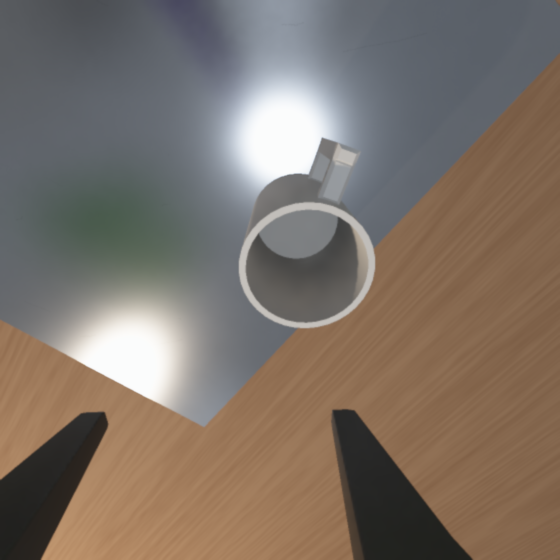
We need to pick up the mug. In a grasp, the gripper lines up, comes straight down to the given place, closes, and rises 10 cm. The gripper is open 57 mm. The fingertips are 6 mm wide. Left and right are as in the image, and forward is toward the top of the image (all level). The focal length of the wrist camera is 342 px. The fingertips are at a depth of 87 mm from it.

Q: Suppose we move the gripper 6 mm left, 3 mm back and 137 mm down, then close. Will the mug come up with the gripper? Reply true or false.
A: true

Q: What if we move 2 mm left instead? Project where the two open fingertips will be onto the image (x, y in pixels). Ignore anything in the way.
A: (100, 418) and (325, 416)

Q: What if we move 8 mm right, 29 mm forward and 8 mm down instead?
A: (129, 301) and (367, 299)
